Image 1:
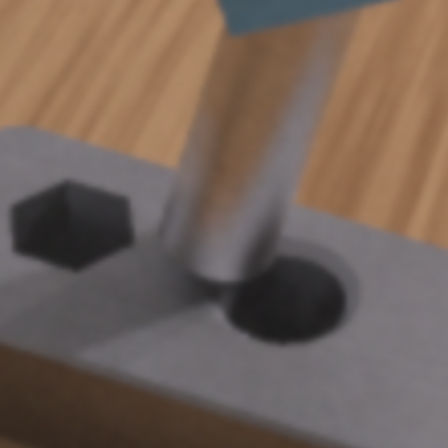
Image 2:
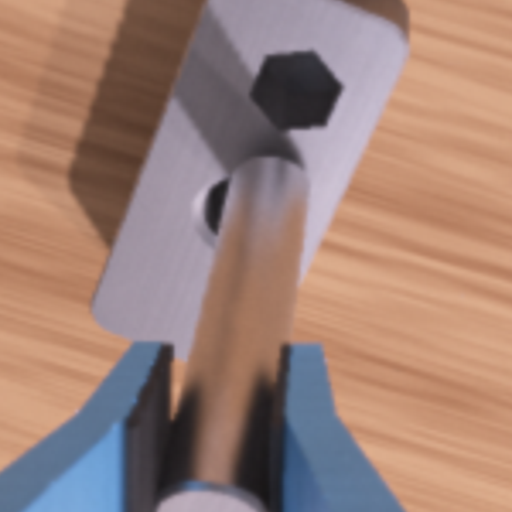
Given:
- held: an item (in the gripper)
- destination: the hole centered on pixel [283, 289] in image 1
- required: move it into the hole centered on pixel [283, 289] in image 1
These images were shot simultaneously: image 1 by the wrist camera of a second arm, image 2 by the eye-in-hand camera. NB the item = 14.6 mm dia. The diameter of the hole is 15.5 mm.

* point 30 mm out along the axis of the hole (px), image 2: (205, 324)
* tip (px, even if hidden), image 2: (271, 183)
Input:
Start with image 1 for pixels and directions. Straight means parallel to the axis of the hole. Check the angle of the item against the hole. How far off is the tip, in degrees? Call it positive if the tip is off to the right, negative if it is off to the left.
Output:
-13°
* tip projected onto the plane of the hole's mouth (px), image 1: (215, 253)
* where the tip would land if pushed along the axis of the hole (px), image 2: (272, 179)
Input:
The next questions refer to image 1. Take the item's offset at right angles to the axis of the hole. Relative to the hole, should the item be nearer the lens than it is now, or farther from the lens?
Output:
Nearer
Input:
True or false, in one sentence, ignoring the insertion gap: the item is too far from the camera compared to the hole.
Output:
True, it is too far from the camera.
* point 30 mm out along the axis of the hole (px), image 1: (293, 95)
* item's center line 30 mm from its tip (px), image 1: (279, 53)
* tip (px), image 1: (215, 243)
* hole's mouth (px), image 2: (241, 217)
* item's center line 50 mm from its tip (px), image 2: (222, 448)
